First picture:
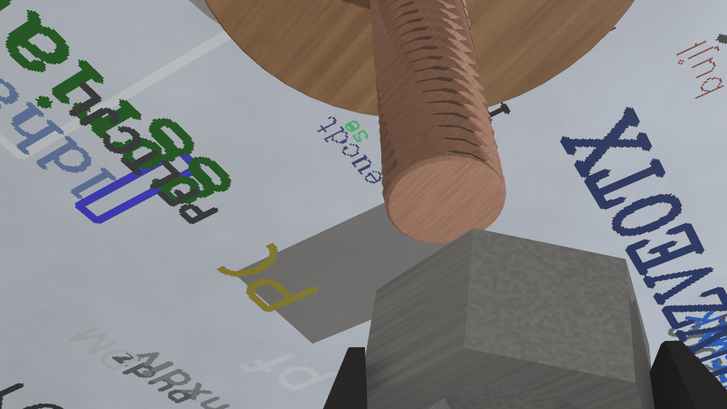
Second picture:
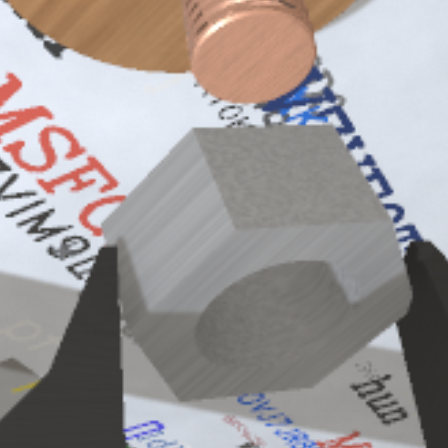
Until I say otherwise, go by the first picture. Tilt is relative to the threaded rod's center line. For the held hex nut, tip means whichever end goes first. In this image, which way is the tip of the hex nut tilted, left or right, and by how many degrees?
Right, 11 degrees
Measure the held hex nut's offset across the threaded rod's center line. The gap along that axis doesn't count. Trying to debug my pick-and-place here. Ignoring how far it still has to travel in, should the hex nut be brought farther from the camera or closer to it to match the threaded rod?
Farther
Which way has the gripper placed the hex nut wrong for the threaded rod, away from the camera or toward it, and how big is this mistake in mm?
Toward the camera, 3.8 mm.
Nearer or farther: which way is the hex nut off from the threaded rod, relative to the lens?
Nearer
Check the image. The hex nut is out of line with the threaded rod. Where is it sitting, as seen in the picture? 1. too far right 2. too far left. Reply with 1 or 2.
1
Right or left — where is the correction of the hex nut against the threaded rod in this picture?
Left
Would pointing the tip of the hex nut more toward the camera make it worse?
Yes
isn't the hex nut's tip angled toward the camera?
yes
